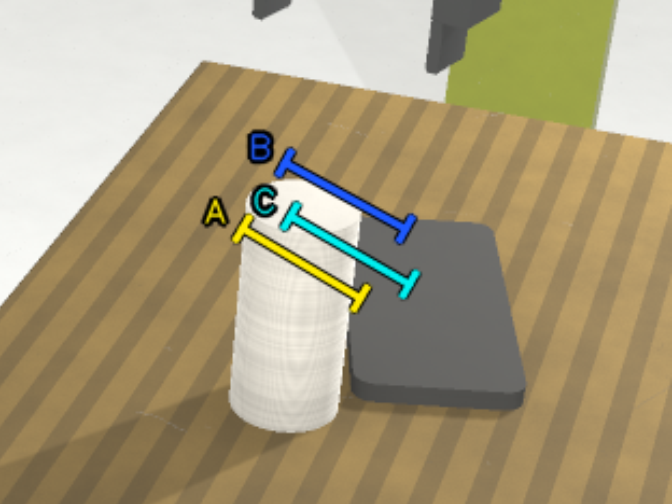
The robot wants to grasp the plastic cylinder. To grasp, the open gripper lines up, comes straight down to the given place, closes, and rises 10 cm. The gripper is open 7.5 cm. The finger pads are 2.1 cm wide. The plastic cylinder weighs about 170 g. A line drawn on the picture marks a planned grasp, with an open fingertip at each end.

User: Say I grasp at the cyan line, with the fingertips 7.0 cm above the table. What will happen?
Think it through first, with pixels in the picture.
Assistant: Open fingertips: (290, 216) and (409, 284)
Way in: clear.
The fingers overlap it by 3.0 cm from their tips.
They meet a corner or a slope.
That's too steep for friction to hold.
Answer: It slips out as the fingers close.
